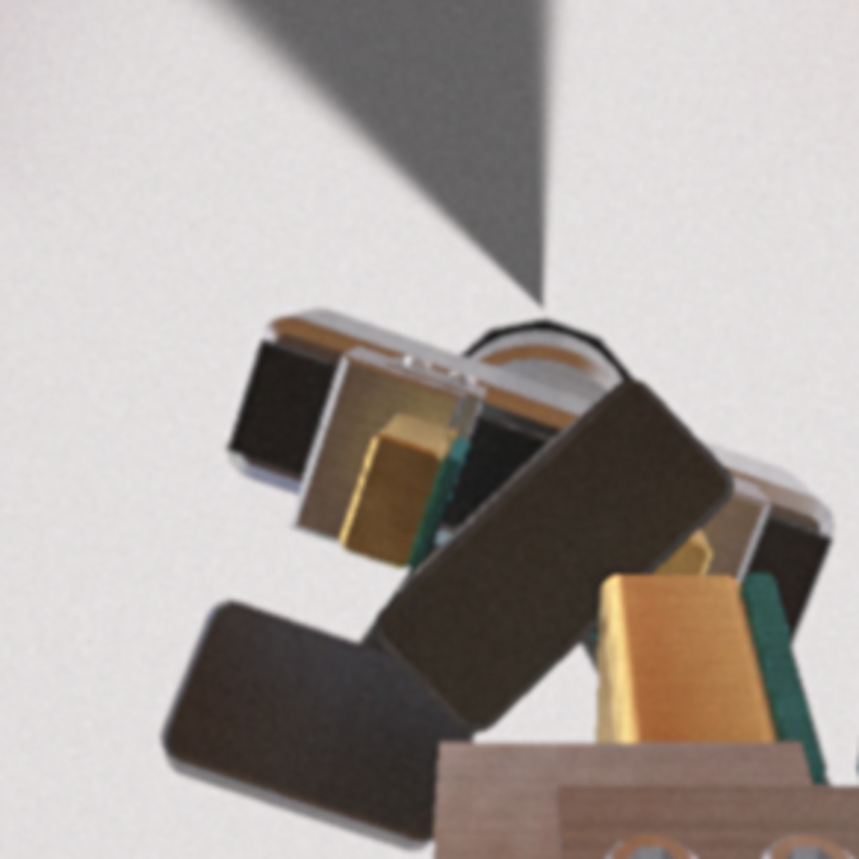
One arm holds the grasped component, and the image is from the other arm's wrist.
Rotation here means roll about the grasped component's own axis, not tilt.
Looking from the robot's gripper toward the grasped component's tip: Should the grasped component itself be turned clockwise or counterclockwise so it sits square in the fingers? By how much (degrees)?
Clockwise, 27.3°

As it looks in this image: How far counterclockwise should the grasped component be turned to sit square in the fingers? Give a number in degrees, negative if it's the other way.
27.3

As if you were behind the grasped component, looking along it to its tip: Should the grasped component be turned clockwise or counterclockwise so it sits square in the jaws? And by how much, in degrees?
Clockwise, 27.3°
